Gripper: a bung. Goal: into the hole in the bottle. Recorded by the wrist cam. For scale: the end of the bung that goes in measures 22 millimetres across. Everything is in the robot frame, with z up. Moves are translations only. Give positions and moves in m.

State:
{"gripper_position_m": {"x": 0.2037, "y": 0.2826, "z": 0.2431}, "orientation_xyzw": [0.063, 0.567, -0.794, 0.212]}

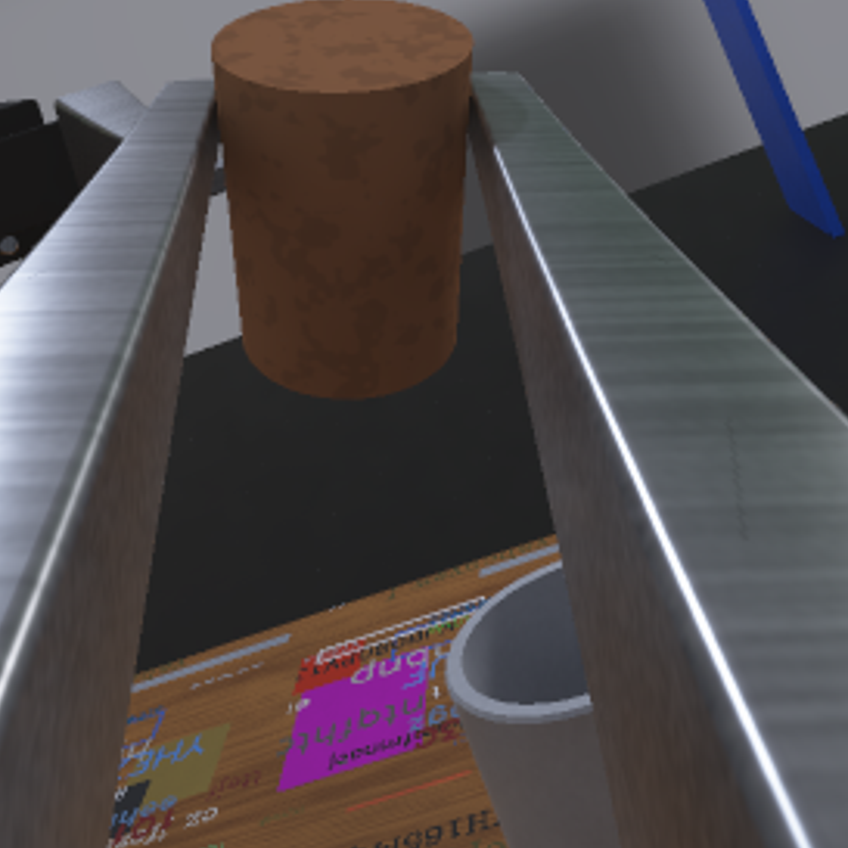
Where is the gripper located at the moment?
{"x": 0.2037, "y": 0.2826, "z": 0.2431}
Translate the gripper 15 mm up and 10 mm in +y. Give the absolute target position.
{"x": 0.2037, "y": 0.2926, "z": 0.2581}
